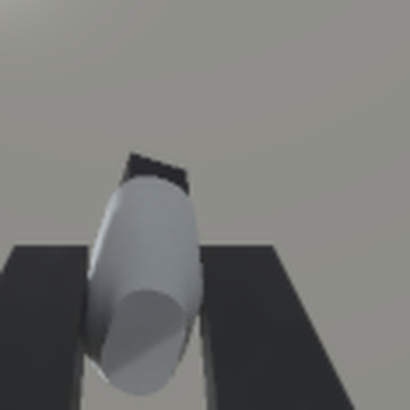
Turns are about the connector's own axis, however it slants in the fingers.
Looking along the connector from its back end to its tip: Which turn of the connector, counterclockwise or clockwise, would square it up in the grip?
Counterclockwise
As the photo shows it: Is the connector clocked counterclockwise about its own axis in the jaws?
No
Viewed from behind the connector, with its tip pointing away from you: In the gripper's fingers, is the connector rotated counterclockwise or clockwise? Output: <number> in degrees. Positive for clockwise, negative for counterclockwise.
18.0
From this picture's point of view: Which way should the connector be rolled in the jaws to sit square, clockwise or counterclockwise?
Counterclockwise
